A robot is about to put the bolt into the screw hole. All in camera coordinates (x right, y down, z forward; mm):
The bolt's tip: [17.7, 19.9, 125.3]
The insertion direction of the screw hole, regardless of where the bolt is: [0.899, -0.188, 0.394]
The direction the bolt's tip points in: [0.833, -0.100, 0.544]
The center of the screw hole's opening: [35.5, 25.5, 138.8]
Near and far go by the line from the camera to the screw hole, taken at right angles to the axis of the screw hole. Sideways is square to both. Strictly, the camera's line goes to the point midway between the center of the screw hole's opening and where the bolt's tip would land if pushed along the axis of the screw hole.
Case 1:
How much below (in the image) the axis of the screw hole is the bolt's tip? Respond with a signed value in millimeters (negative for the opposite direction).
-7.4

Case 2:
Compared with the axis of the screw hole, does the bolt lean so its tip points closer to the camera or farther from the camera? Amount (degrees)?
farther, 10°

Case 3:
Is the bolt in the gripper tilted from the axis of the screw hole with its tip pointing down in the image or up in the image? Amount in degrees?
down, 2°

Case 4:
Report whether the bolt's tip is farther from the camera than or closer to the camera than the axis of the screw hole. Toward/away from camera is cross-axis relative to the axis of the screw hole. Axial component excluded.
closer
